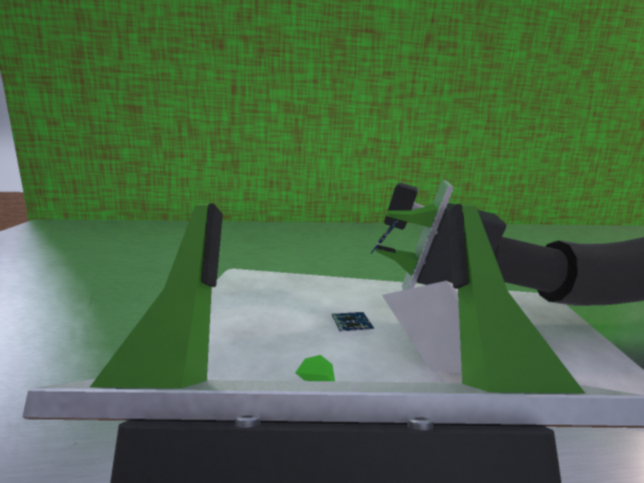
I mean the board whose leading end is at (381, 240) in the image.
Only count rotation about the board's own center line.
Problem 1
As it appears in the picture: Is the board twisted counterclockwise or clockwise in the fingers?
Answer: clockwise
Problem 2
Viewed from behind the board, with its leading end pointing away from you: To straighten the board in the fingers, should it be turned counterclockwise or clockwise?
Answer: clockwise
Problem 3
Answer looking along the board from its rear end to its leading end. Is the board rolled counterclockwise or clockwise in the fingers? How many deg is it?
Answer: counterclockwise, 19°
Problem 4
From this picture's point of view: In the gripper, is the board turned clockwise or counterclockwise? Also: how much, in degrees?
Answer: clockwise, 19°
